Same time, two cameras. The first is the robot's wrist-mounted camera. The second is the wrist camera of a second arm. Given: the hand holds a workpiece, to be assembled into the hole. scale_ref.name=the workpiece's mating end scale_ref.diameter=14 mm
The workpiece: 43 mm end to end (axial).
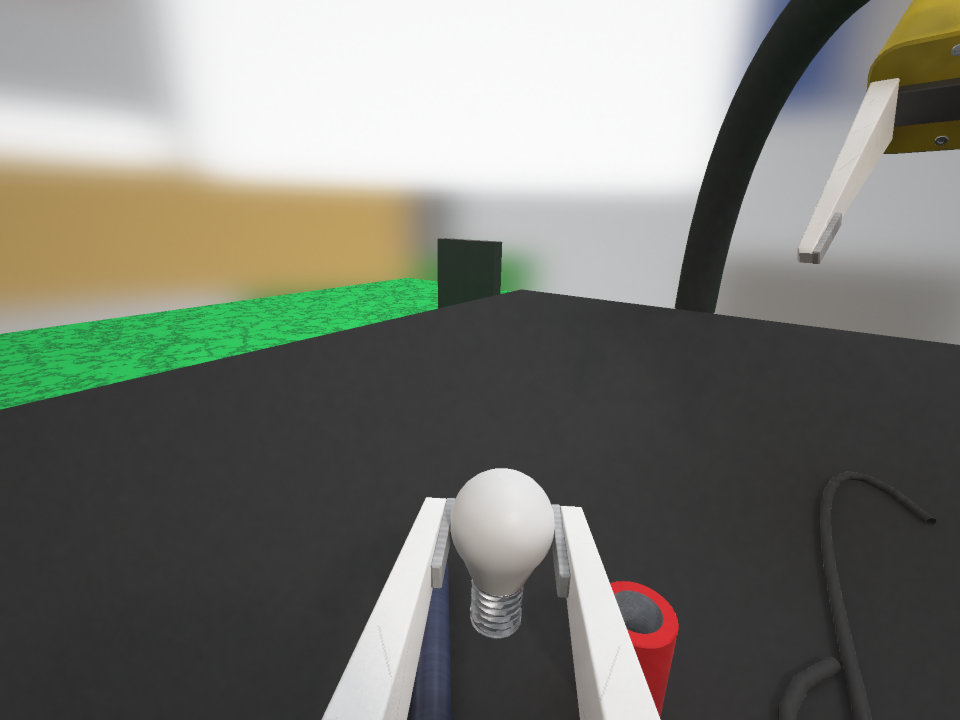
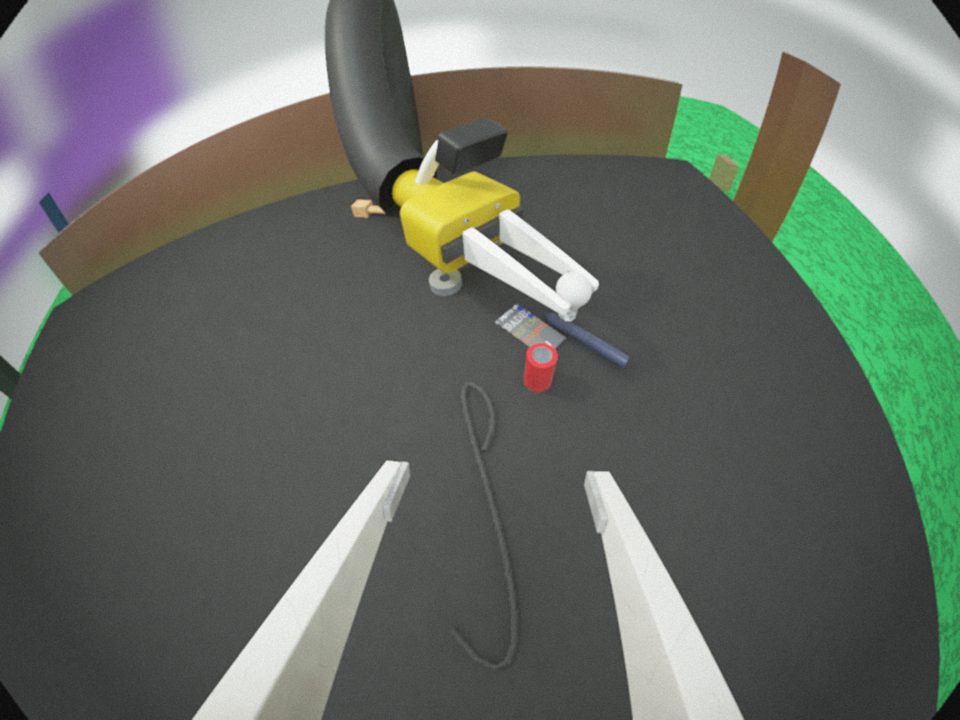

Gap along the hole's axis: 5.0 mm
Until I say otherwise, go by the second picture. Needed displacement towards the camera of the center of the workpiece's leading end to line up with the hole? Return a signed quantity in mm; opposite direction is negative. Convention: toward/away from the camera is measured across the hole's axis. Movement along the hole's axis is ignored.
40.1
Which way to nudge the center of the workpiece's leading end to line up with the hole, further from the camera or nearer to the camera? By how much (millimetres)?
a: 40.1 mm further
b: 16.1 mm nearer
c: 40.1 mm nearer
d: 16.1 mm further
c
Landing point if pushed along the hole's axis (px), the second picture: x=566, y=318
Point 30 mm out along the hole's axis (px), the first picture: x=649, y=524
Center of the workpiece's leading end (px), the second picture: x=567, y=314
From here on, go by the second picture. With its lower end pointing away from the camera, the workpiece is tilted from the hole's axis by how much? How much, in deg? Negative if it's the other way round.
2.8
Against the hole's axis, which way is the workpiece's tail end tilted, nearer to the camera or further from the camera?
Nearer
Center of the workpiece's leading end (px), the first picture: x=495, y=618
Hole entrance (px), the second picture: x=542, y=354
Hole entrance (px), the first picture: x=635, y=611
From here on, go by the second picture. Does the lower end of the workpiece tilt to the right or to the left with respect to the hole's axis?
Left
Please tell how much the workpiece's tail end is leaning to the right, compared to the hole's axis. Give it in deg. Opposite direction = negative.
1.7
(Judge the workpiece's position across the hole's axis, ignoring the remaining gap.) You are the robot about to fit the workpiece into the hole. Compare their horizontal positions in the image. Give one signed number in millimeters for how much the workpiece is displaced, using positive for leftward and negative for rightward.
-12.8 mm
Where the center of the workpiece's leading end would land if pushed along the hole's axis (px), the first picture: x=494, y=633
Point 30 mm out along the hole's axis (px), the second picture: x=546, y=329
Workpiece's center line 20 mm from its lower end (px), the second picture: x=571, y=298
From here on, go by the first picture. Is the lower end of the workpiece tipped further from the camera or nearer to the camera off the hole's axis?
Nearer
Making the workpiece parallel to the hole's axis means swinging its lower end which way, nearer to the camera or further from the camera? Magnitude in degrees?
3.1° further
